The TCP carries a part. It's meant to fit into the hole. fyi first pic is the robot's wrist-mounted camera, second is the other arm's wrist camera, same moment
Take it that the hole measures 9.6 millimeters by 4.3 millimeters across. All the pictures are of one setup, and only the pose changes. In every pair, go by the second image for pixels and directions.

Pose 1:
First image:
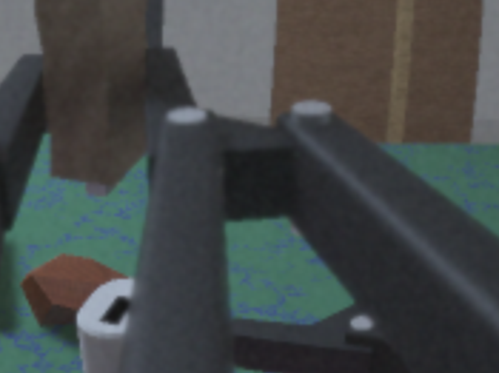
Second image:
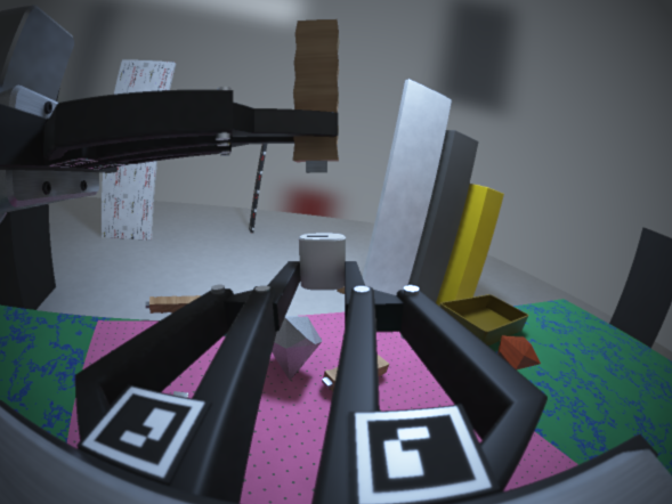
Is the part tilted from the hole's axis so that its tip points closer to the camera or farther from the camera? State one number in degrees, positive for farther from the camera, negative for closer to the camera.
0

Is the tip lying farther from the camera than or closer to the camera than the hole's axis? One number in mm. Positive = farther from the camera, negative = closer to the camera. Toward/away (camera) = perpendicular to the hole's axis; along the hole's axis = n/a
0.1

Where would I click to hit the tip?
(316, 172)

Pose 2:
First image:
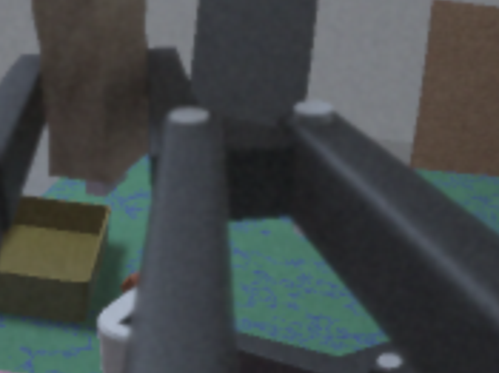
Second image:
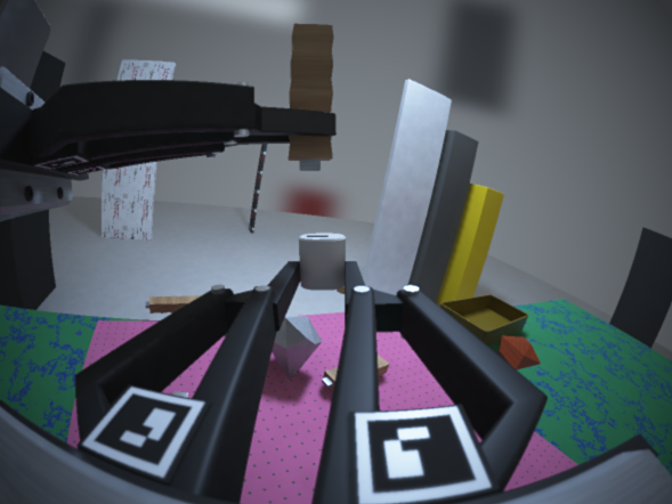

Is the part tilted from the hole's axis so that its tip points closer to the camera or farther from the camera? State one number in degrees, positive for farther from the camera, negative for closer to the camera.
-2

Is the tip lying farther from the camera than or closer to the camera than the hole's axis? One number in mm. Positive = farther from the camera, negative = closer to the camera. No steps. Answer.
3.7

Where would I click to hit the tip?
(309, 170)

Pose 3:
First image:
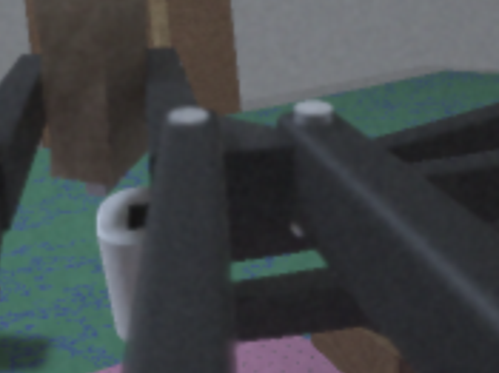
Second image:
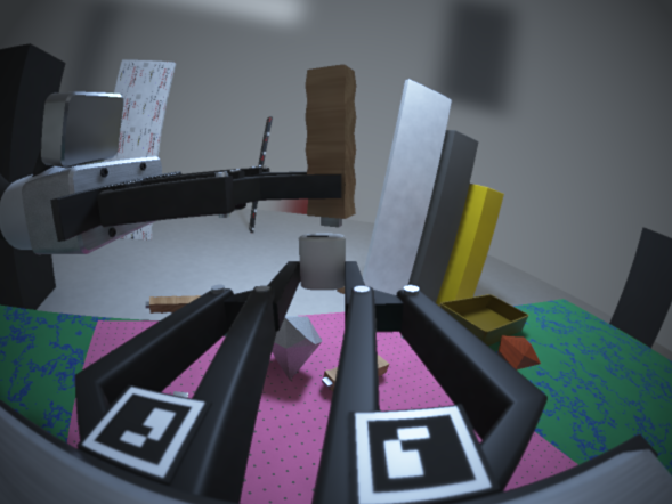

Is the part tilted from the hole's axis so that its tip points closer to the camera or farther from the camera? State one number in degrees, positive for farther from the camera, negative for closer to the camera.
5

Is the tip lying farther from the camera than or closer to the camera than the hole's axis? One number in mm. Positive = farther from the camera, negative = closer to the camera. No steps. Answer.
4.9

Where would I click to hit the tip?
(331, 225)

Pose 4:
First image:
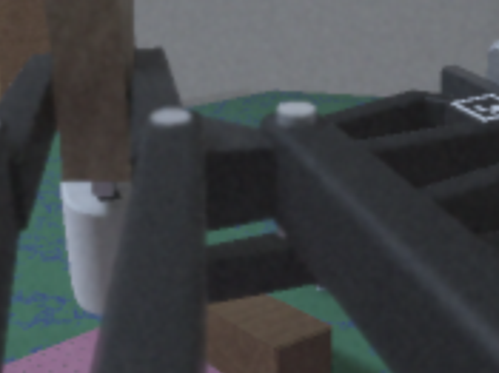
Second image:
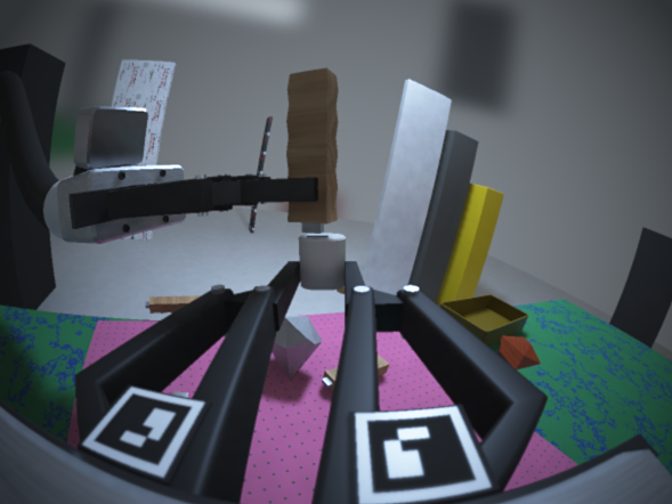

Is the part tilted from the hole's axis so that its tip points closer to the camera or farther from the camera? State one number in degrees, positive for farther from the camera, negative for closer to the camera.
0

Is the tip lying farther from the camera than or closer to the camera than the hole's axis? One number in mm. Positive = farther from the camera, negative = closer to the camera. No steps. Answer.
0.3

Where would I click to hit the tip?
(312, 232)

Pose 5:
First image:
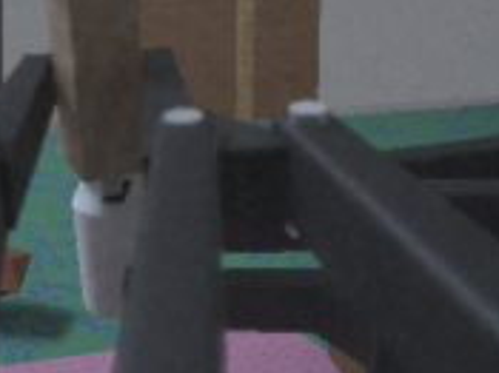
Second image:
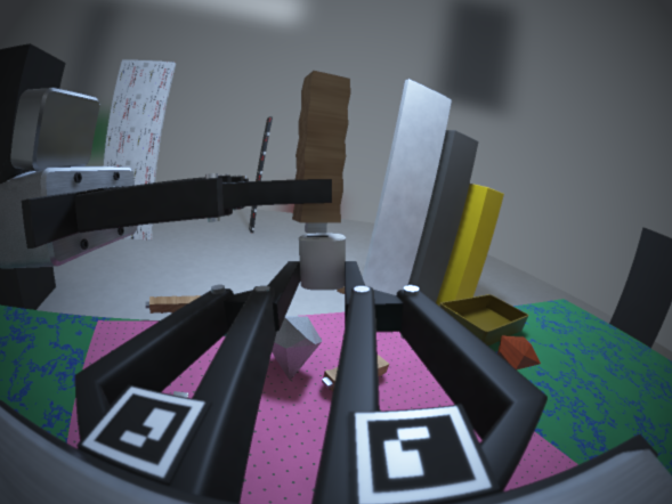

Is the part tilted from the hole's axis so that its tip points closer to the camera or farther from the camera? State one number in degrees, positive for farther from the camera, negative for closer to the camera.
-1

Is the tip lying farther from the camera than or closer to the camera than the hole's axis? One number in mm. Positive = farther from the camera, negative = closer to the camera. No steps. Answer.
1.8

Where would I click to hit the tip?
(315, 232)
